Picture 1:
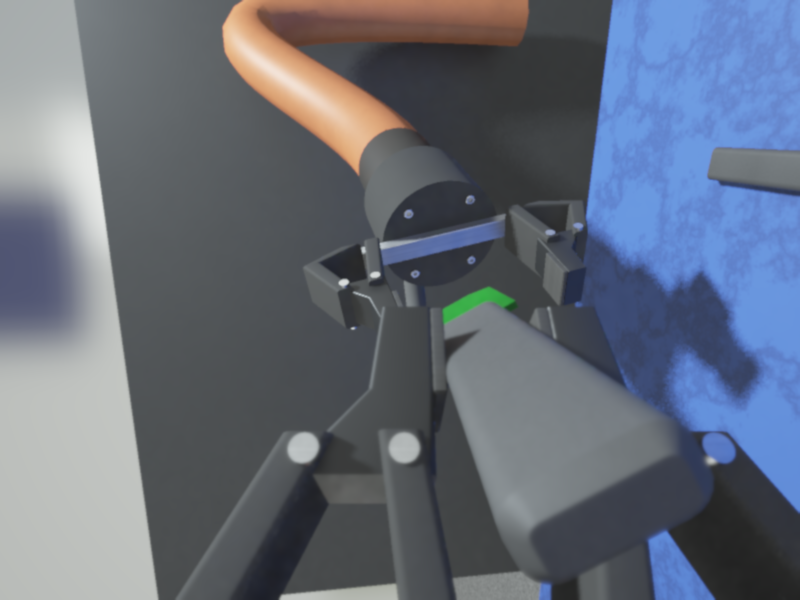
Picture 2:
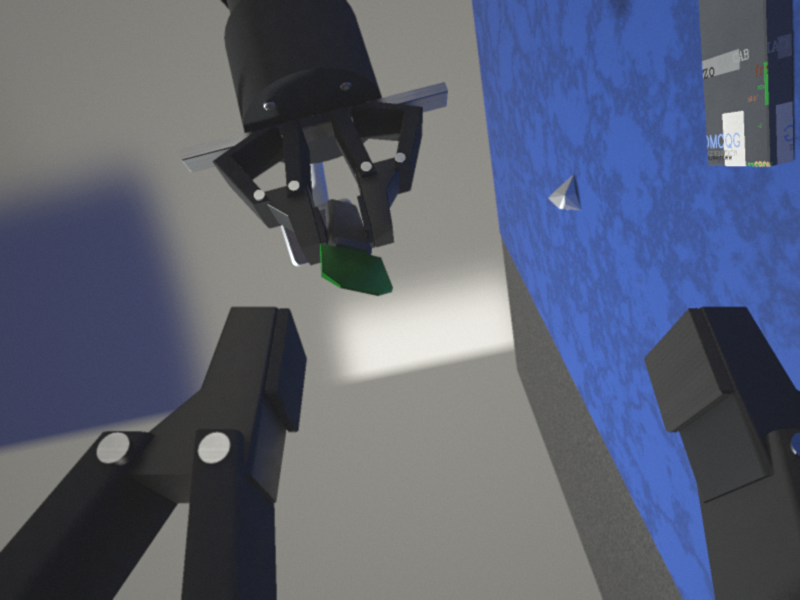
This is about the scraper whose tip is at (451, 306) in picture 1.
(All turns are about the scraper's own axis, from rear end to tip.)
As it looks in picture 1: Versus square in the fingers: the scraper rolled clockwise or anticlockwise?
anticlockwise
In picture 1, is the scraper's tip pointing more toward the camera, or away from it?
away
